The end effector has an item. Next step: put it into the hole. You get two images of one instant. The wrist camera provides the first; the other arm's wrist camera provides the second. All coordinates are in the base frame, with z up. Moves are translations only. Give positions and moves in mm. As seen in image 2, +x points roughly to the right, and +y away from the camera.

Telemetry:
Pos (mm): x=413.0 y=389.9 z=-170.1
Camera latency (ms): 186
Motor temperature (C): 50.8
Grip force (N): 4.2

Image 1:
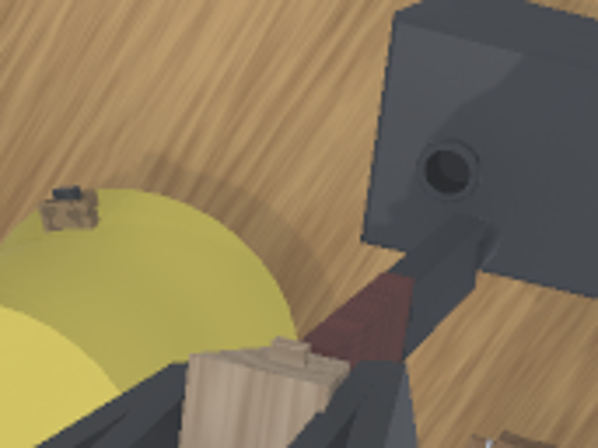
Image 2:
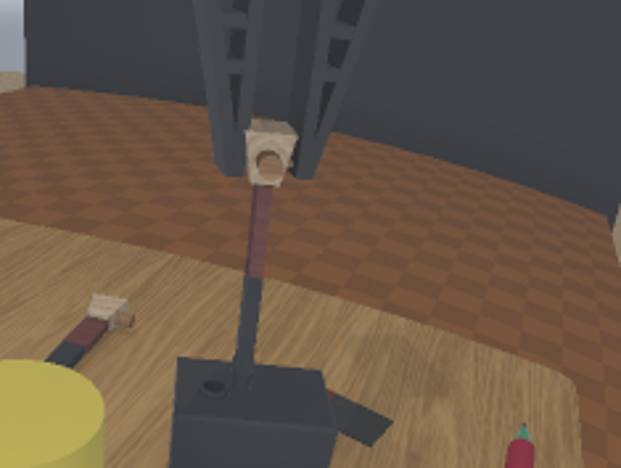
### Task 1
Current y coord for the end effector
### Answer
389.9 mm

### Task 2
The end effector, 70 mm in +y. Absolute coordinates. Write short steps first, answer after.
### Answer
Now at x=413.0 y=389.9 z=-170.1
Move by x=0.0 y=70.0 z=0.0
x: 413.0 + 0.0 = 413.0
y: 389.9 + 70.0 = 459.9
z: -170.1 + 0.0 = -170.1
=> x=413.0 y=459.9 z=-170.1

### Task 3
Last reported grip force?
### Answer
4.2 N
